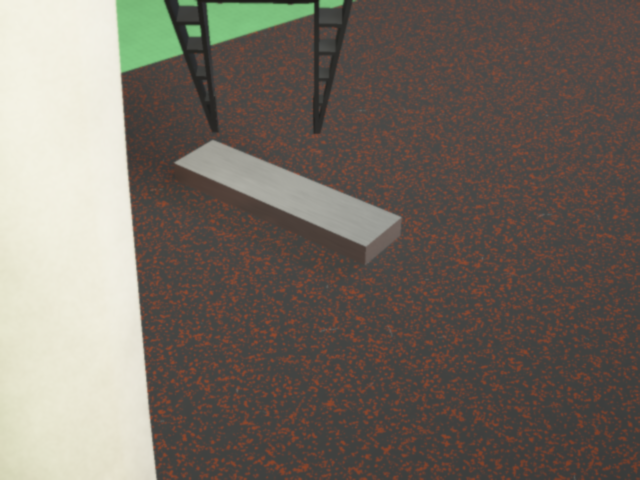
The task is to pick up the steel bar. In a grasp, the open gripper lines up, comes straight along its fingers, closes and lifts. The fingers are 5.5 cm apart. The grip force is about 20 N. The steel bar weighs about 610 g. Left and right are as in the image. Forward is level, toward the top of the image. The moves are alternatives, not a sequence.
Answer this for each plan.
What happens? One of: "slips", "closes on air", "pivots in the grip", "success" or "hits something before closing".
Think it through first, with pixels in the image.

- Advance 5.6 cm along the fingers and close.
Open fingertips: (226, 194) and (313, 195)
Their height above the table: 1.0 cm
Way in: a finger hits the steel bar at (314, 193).
Answer: hits something before closing

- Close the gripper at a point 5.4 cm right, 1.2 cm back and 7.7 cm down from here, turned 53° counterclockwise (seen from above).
Open fingertips: (328, 270) and (381, 229)
Their height above the table: -1.3 cm
Way in: a finger hits the table at (390, 216).
Answer: hits something before closing

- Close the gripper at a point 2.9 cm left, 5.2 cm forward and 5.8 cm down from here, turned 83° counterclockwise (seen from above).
Open fingertips: (219, 190) and (237, 147)
Their height above the table: 0.6 cm
Way in: a finger hits the steel bar at (224, 181).
Answer: hits something before closing

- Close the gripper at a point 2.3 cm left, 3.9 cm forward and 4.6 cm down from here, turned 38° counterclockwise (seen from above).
Open fingertips: (197, 176) and (269, 150)
Their height above the table: 1.8 cm
Way in: clear.
Between the pads: nothing. They close 0.4 cm short of it.
Answer: closes on air

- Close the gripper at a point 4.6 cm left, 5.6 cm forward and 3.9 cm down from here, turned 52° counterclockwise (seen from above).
Open fingertips: (170, 156) and (230, 124)
Their height above the table: 2.5 cm
Way in: clear.
Between the pads: nothing. They close 1.1 cm short of it.
Answer: closes on air
